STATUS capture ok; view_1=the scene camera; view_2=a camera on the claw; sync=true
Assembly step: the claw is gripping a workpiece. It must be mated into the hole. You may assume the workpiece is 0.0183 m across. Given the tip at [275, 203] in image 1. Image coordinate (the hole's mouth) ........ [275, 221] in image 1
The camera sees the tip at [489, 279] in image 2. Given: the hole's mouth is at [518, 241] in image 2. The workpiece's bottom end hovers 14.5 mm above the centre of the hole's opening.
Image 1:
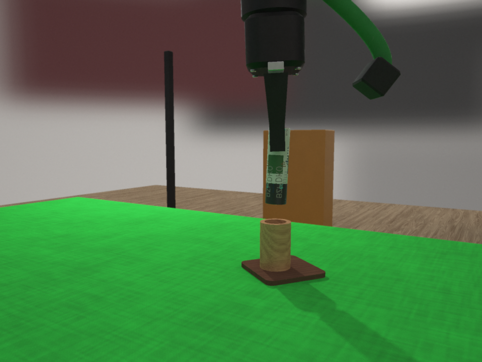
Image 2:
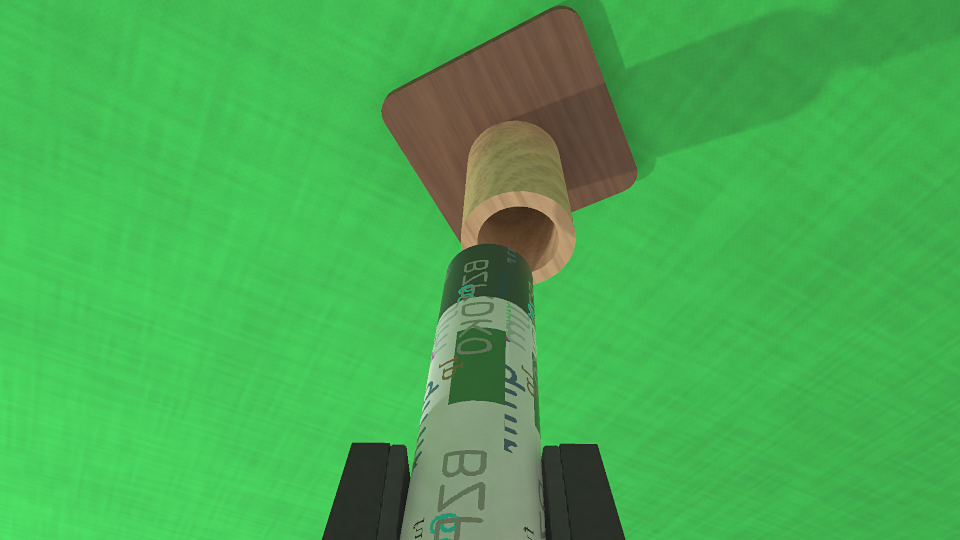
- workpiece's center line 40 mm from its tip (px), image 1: [278, 157]
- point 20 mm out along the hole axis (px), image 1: [275, 198]
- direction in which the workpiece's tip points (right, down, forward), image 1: [-0.04, 1.00, 0.08]
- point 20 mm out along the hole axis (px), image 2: [521, 297]
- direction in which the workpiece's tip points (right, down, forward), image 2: [0.05, -0.57, 0.82]
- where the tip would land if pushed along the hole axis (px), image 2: [489, 241]
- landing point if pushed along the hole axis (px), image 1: [275, 220]
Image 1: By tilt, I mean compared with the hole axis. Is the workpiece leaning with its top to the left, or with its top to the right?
Top to the right
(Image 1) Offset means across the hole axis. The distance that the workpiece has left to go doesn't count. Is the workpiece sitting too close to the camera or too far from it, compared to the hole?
Too far
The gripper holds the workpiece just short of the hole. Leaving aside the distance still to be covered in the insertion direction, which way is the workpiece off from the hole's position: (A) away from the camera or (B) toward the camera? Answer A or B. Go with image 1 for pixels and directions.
A
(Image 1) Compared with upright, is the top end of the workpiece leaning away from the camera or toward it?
away
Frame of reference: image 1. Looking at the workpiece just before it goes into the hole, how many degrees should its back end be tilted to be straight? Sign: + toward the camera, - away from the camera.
+2°
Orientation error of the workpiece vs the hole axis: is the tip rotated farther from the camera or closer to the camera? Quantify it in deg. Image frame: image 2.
farther, 2 deg
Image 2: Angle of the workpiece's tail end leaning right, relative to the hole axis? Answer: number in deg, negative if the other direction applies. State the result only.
-1
